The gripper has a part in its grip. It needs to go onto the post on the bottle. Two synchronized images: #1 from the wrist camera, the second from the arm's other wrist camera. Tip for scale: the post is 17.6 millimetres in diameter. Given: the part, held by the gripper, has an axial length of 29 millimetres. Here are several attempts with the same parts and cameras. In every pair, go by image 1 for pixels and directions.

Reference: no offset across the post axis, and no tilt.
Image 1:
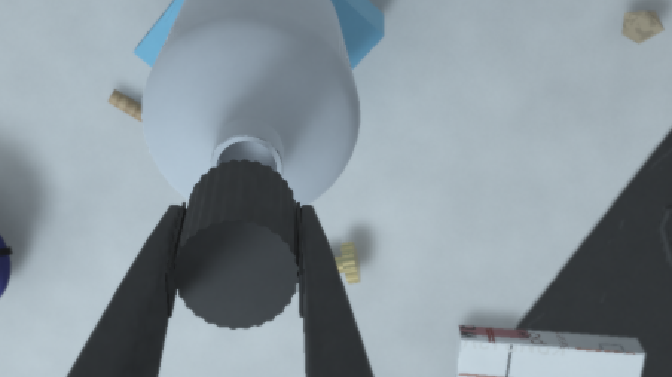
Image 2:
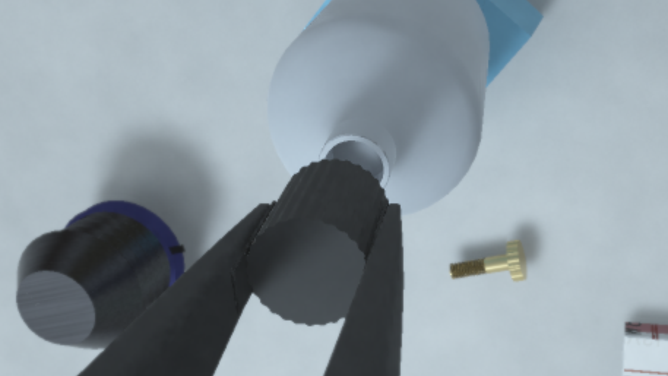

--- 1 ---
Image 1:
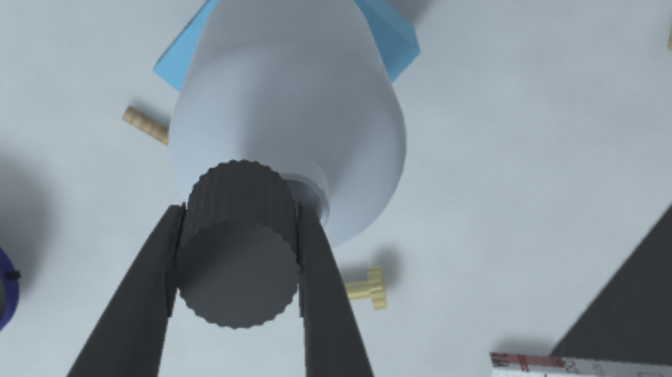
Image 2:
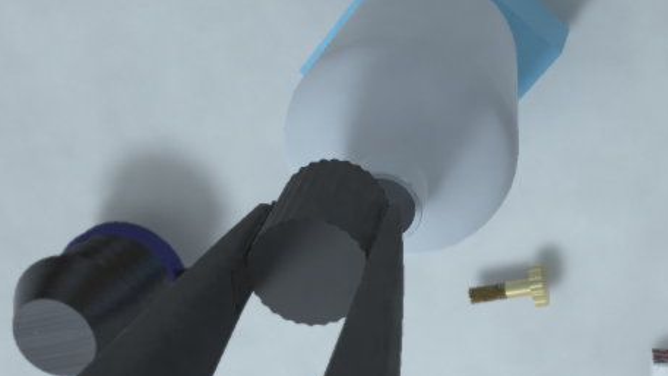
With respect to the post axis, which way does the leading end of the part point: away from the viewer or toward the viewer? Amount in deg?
0°

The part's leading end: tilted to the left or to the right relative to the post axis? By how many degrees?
1° left

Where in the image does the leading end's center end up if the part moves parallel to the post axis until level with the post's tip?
[241, 208]

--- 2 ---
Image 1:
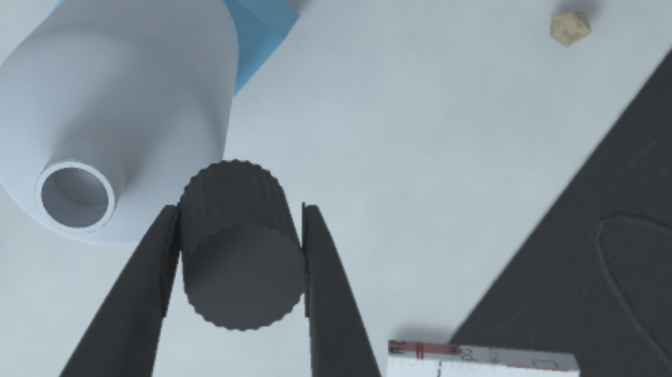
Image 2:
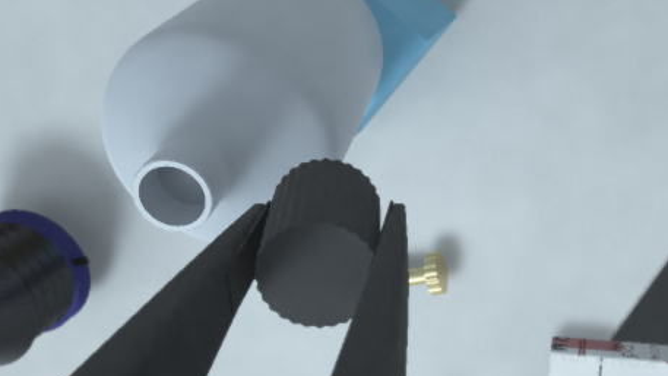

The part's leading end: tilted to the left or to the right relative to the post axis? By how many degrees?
7° left

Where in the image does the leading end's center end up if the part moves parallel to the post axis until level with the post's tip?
[233, 205]

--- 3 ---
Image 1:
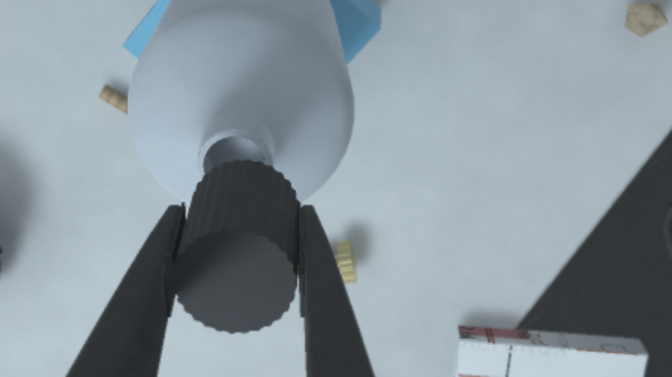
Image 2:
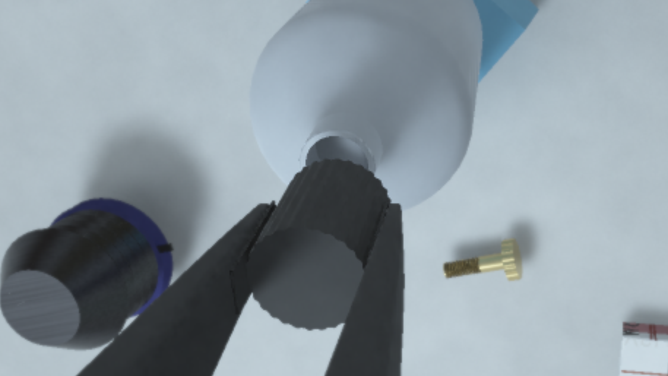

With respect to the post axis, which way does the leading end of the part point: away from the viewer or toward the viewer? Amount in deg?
4° toward

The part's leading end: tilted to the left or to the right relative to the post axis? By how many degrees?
2° right

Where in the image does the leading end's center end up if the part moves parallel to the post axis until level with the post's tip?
[247, 180]

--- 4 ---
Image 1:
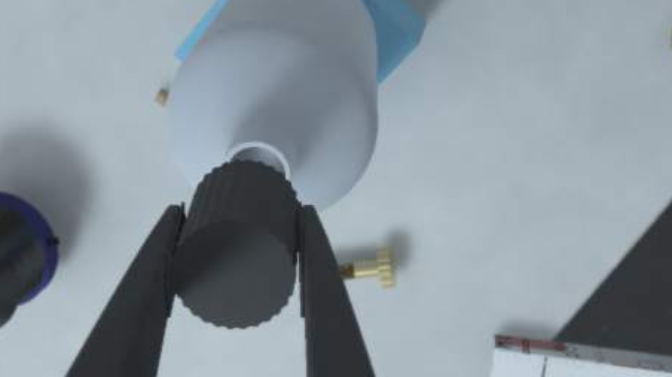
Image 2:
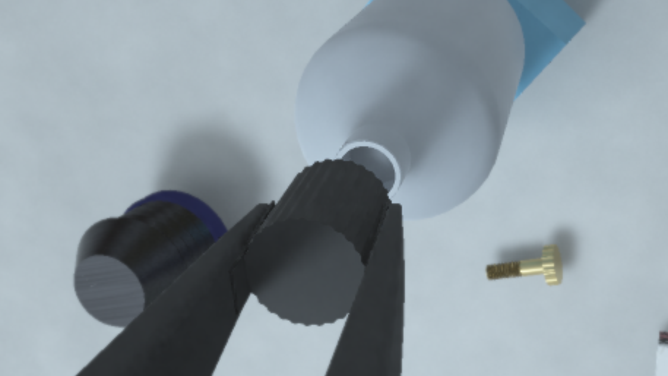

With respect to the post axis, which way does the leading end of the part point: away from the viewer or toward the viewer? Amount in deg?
1° away

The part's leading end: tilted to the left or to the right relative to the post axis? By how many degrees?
3° left

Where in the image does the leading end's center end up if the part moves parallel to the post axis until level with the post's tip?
[260, 161]
